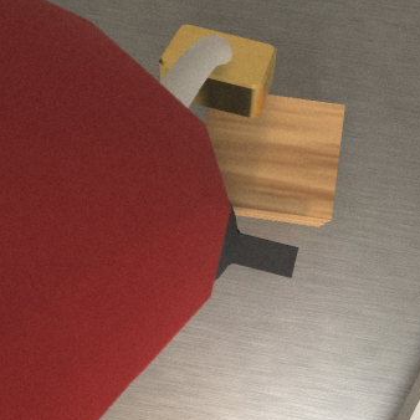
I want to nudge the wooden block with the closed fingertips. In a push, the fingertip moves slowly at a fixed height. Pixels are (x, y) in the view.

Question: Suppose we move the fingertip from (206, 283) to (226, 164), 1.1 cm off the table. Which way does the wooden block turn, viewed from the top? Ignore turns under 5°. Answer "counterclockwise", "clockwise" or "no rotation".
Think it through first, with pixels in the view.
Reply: In the view, it goes mostly up.
The center of mass is at (271, 164). Projected to the push's height, it's at (271, 171).
The push's line passes left of the center of mass.
Pushing up, left of the center of mass, turns it clockwise.
Answer: clockwise
